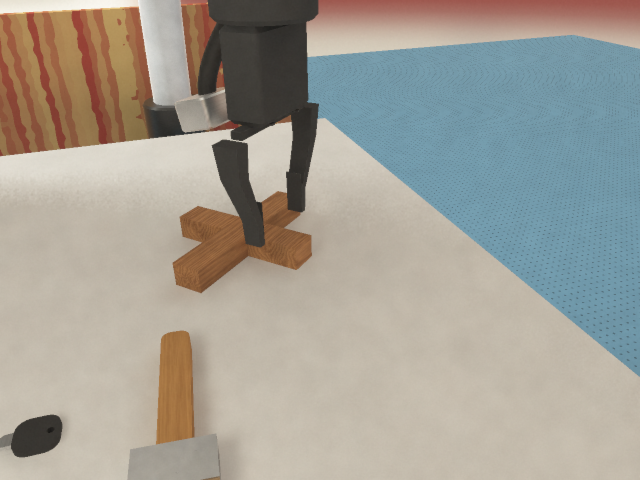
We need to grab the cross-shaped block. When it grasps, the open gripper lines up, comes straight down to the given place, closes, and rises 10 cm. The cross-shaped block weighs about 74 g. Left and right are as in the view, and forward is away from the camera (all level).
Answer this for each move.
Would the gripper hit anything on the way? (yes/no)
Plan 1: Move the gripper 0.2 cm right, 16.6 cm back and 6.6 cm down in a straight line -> yes
